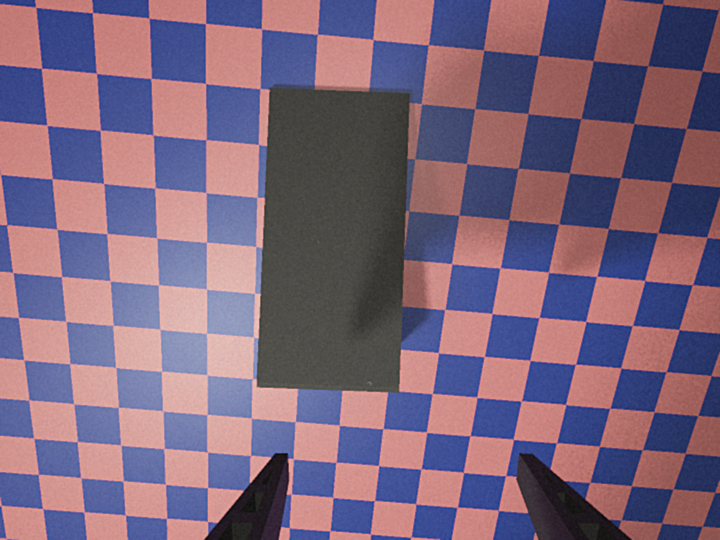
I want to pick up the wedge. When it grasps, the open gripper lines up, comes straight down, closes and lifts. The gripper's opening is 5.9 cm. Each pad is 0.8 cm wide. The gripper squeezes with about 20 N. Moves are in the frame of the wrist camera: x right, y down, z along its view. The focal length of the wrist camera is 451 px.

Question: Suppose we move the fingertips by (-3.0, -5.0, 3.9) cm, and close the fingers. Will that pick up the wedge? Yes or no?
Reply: No
